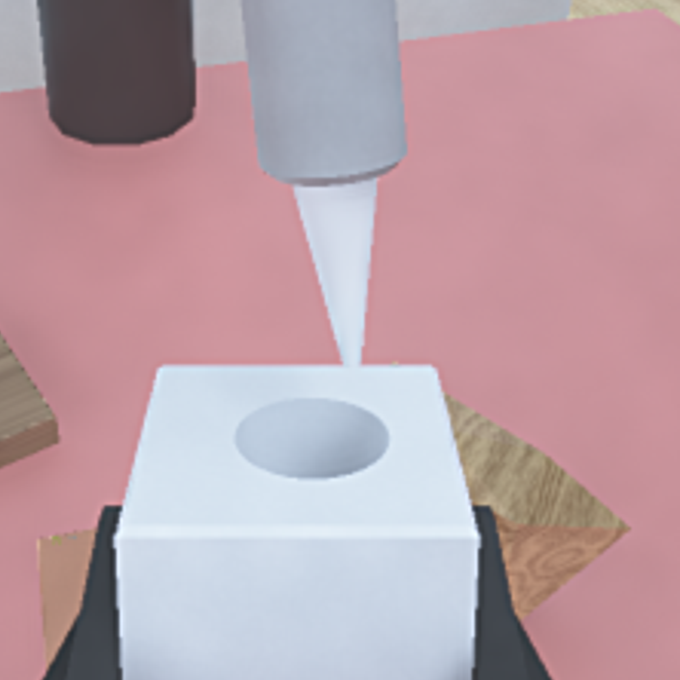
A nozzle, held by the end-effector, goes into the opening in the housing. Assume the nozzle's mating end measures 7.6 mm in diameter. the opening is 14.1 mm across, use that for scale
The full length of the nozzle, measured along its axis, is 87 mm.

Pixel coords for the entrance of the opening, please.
(312, 435)
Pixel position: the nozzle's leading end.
(351, 363)
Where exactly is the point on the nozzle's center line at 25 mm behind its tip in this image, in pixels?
(325, 84)
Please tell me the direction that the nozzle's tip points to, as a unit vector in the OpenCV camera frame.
[0.10, 0.96, 0.24]
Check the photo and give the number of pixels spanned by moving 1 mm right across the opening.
11.0
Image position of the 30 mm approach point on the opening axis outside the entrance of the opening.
(313, 116)
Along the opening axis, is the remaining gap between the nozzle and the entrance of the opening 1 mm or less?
No
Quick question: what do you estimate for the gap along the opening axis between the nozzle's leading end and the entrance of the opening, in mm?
8.1 mm
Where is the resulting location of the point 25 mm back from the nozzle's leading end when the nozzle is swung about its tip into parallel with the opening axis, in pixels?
(356, 84)
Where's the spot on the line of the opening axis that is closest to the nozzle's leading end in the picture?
(312, 355)
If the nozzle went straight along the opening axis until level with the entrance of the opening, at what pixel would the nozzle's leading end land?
(350, 445)
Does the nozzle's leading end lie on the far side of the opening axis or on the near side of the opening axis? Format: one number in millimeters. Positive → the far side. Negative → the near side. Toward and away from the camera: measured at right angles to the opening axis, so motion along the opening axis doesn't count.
-1.6
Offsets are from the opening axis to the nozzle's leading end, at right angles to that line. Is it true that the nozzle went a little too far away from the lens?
No
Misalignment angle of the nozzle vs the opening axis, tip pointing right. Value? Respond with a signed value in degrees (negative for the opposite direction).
+6
